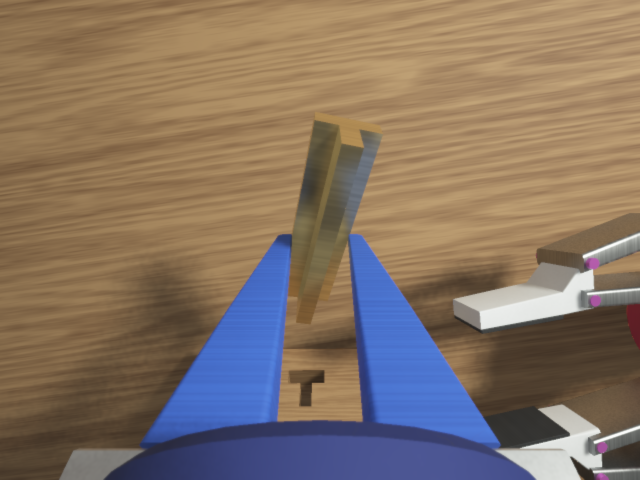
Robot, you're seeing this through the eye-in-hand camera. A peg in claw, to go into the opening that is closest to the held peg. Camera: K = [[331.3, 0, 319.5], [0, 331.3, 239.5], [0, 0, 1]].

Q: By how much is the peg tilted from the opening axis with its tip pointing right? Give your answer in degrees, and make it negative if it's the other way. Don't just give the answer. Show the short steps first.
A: Tip at (304, 303)
50 mm back along its center line: (329, 208)
If it were straight, that would be at (298, 206)
The difference has a component of 30.5 px right
At about 2.95 px/mm, that's 30.5 / 2.95 = 10.3 mm
Its rear end leans asin(10.3 / 50) = 12° that way, so its tip points left
=> -12

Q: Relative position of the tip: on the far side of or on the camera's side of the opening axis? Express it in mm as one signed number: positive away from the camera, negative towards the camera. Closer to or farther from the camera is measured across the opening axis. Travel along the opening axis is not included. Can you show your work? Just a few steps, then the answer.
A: Tip at (304, 303), opening at (305, 387)
Gap along the axis ≈ 79.0 mm
Pushed straight in, it lands at (309, 392)
Its miss has a component of 5.6 px towards the camera
Scale that way ≈ 1.67 px/mm
Offset = 5.6 / 1.67 = 3.4 mm
=> -3.4

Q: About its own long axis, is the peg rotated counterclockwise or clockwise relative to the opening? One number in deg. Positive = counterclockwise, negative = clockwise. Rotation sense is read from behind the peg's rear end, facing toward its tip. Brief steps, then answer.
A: Across its tip, its midline runs from (280, 300) to (327, 306)
Matched to the opening, that would run from (280, 300) to (327, 306)
So it's rolled about 0°
=> 0

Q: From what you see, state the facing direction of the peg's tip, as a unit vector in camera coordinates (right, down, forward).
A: [-0.20, 0.76, 0.61]

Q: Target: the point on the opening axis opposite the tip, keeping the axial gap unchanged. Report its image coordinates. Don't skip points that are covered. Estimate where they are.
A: (299, 298)

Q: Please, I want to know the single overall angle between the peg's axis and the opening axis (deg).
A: 12 degrees
